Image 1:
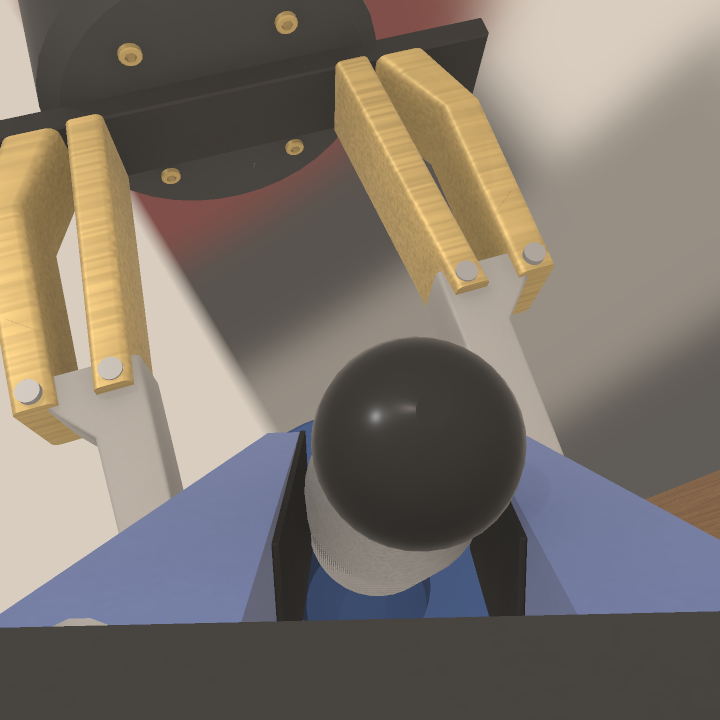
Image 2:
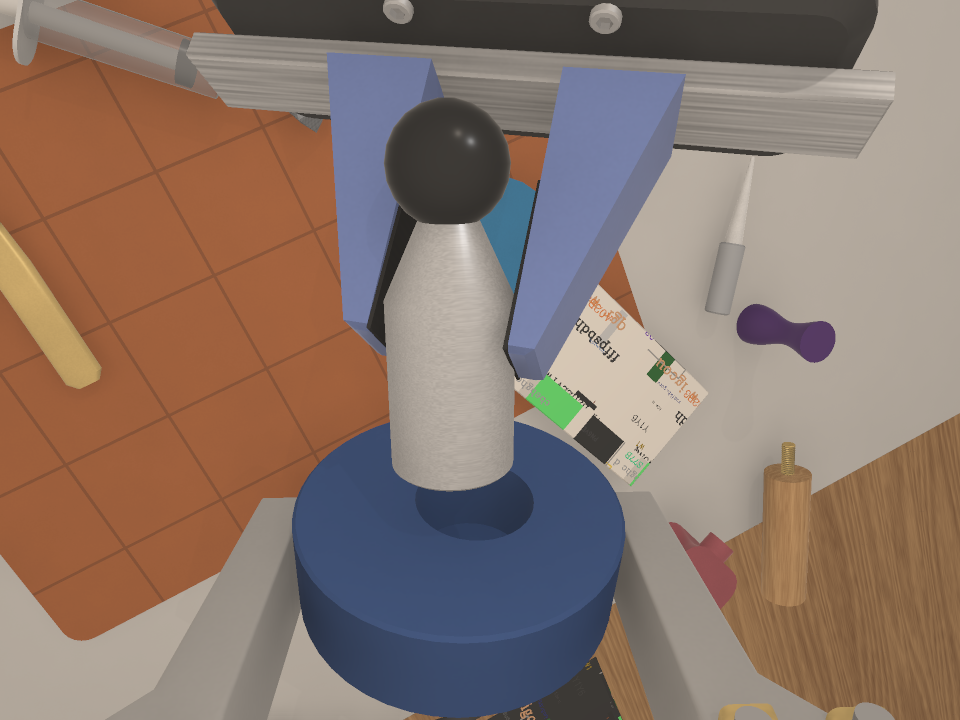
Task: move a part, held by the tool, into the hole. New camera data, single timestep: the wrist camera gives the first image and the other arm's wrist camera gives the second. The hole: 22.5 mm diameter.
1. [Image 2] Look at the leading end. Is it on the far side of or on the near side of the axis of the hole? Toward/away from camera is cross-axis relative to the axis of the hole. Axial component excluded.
near side
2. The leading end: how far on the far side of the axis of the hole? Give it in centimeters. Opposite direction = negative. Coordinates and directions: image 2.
-0.52
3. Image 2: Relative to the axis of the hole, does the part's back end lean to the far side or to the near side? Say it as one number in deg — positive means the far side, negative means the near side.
+9
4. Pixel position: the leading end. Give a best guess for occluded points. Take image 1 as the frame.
(376,525)
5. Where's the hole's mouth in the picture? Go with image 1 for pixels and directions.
(362,583)
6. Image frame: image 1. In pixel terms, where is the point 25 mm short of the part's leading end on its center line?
(391,494)
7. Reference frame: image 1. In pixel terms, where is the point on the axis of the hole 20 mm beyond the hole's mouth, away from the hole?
(356,552)
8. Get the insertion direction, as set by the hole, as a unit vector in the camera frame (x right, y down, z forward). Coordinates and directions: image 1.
[0.04, 0.50, 0.87]
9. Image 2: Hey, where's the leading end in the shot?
(452,461)
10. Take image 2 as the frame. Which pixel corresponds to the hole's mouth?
(474,498)
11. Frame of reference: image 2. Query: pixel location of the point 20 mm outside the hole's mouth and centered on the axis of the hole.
(479,409)
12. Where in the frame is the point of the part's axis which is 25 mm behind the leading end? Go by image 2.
(450,323)
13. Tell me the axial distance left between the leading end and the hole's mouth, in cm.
1.24
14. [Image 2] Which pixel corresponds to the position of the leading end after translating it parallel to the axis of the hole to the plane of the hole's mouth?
(450,515)
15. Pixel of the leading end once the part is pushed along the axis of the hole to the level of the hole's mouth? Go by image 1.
(378,546)
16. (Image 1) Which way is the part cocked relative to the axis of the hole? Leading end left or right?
left
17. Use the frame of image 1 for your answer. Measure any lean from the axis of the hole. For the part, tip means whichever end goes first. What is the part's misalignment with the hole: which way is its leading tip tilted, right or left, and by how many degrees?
Left, 5 degrees
